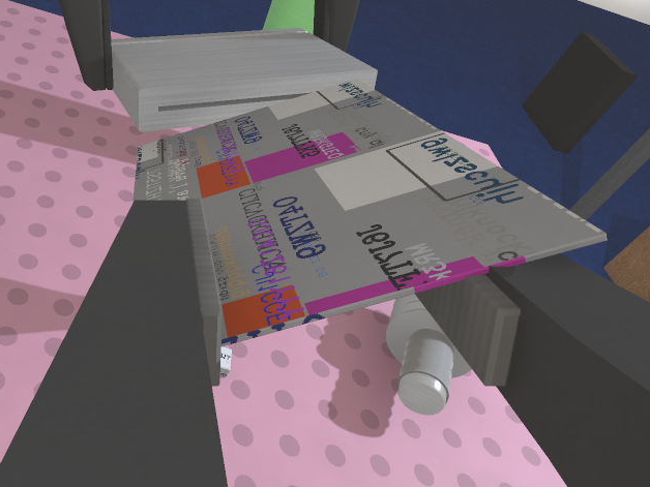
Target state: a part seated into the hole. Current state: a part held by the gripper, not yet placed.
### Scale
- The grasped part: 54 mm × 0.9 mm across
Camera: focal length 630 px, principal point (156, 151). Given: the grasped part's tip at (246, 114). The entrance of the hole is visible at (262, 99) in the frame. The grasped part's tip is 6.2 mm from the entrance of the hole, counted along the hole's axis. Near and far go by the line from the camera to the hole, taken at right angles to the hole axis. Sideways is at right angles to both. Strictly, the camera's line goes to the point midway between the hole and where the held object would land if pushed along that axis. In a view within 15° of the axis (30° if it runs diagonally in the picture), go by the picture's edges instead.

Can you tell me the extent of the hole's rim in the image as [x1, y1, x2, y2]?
[162, 88, 355, 111]

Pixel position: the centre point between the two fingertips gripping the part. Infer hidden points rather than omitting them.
(294, 226)

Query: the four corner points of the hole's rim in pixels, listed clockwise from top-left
(162, 106), (355, 88), (354, 93), (162, 111)

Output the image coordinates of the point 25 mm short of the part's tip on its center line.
(263, 144)

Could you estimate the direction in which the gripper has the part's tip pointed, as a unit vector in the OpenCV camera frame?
[0.00, -0.30, 0.95]

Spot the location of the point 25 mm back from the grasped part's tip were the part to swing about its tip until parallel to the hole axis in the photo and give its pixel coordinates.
(295, 161)

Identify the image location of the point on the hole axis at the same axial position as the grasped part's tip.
(273, 108)

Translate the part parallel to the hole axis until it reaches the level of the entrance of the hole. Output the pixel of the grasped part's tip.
(235, 105)

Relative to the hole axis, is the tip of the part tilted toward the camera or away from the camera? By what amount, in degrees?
Away, 19 deg

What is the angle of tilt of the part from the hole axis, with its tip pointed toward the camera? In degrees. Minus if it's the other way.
-19

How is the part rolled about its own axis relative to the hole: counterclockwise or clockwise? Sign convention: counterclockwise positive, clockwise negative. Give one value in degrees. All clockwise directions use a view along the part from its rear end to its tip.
18

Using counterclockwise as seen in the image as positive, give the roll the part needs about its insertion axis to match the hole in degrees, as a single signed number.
-18

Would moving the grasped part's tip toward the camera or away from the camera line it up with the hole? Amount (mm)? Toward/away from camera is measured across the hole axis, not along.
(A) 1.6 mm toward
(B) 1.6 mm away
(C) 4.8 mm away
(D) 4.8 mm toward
C

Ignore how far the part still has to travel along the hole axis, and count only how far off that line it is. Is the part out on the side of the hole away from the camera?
No

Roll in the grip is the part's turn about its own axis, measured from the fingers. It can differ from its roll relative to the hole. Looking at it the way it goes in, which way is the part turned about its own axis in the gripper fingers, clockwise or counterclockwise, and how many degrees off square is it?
18° counterclockwise

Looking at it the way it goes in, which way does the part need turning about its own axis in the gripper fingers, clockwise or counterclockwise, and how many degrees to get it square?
18° clockwise
